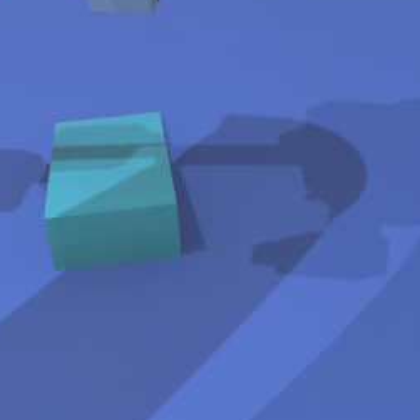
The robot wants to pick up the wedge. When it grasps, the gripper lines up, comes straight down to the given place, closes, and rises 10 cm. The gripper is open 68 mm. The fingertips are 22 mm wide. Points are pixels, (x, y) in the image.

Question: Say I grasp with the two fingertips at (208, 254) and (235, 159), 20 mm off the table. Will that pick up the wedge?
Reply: No.
